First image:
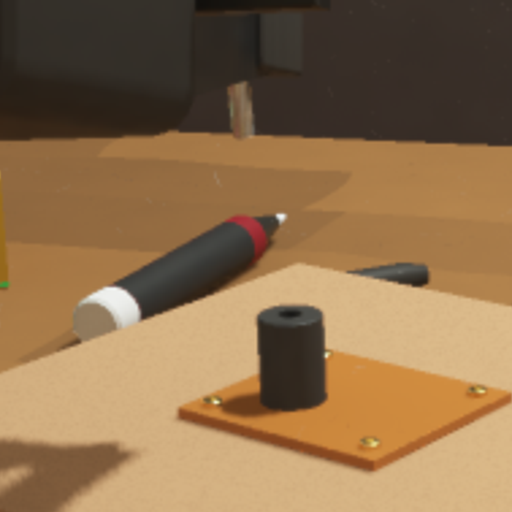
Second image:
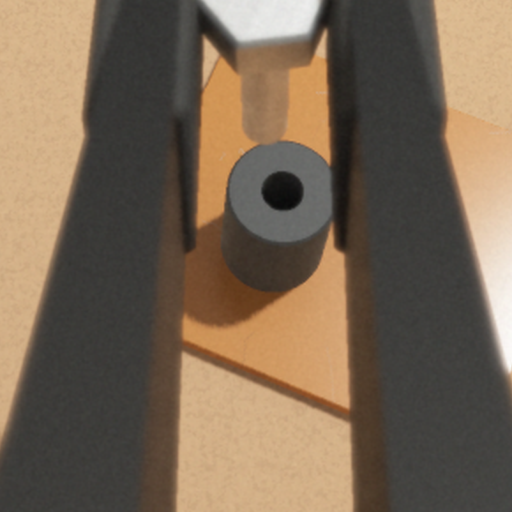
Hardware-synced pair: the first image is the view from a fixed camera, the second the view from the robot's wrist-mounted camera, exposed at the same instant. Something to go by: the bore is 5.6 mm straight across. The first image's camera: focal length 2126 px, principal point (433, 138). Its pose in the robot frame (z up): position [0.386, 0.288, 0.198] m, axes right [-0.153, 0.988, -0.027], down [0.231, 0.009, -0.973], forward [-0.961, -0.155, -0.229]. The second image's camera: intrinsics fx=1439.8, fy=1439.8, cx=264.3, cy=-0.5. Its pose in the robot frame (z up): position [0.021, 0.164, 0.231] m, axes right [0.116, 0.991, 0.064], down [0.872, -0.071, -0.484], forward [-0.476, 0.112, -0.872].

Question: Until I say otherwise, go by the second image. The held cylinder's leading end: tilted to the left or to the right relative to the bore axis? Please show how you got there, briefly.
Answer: Leading end at (264, 125)
20 mm back along its center line: (264, 35)
If it were straight, that would be at (279, 34)
The difference has a component of 14.0 px to the left
At about 11.11 px/mm, that's 14.0 / 11.11 = 1.3 mm
Its upper end leans asin(1.3 / 20) = 4° that way, so its leading end points to the right
Answer: Right

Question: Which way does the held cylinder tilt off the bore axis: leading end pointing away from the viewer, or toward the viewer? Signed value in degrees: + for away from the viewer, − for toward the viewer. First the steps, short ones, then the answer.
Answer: If it were straight, the held cylinder would be seen about 24° from end-on
It's seen about 24° from end-on
Its upper end leans 24 - 24 = 0°
Answer: 0

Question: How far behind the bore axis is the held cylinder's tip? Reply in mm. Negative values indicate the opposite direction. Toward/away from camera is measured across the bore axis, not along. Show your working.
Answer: The second image: leading end at (264, 125), bore at (282, 191)
The first image: leading end at (244, 137), bore at (289, 314)
Let g be the gap along the axis, d the offset away from the second image's camera, and s the offset to the right in the second image
s ≈ -3.4 mm
In the second image it looks 6.1 mm out along the axis: 0.37 g + 0.93 d + 0.02 s = 6.1
In the first image it looks 37.6 mm out along the axis: 0.95 g + 0.27 d - 0.15 s = 37.6
Solving: g = 41.9 mm, d = -10.0 mm
Answer: -10.0

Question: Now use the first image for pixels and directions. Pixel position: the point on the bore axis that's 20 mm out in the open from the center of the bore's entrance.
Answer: (286, 225)

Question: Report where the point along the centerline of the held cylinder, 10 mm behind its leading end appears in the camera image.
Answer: (238, 90)

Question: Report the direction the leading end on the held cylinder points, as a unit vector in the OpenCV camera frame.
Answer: [0.09, 0.97, 0.21]

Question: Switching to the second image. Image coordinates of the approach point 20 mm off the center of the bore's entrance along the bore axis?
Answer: (295, 128)

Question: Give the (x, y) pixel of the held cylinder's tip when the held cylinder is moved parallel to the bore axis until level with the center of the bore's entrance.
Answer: (243, 259)

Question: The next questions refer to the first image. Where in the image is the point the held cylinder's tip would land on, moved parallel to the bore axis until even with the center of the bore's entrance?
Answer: (253, 326)
